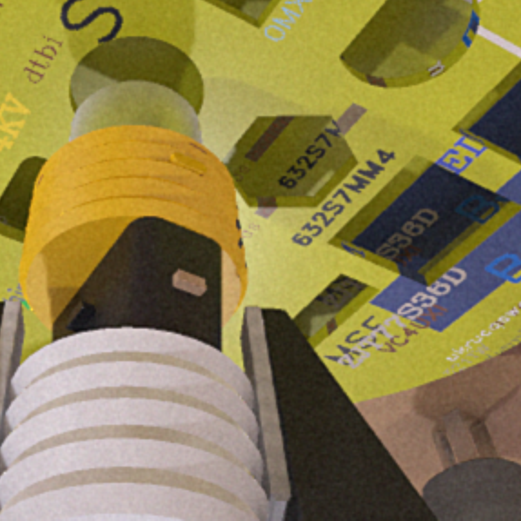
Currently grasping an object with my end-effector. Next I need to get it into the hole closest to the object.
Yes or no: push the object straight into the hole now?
Yes. It's lined up and straight, so guide it straight in.
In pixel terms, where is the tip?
[135, 131]
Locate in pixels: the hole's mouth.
[136, 94]
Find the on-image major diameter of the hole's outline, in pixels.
135 px
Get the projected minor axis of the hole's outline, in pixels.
110 px
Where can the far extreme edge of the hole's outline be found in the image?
[135, 147]
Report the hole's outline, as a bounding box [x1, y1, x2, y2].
[68, 36, 203, 146]
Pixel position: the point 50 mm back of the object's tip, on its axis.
[131, 388]
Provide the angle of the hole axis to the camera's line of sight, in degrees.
34.9°
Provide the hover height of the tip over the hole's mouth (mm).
11.5 mm
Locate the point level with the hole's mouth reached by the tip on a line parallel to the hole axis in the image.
[136, 94]
